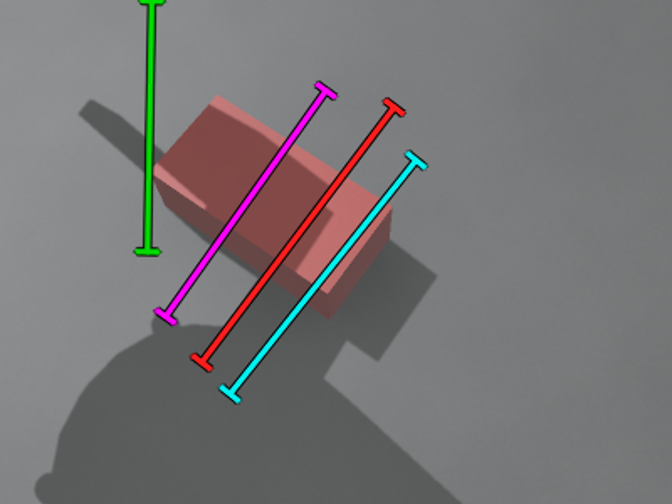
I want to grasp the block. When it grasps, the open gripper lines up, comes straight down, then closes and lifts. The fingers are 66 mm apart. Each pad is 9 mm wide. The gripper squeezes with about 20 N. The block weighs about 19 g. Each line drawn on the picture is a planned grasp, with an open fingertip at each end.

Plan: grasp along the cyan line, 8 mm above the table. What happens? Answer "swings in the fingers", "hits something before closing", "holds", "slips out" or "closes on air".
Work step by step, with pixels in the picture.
Open fingertips: [230, 394] and [416, 160]
Way in: clear.
The fingers overlap it by 11 mm from their tips.
Width at the pads: 23 mm
Once gripped, the pads press on it head-on.
Weight: about 19 g
Center of mass: [273, 206], 19 mm horizontally from the middle of where it's gripped
The pads can hold that.
Answer: holds
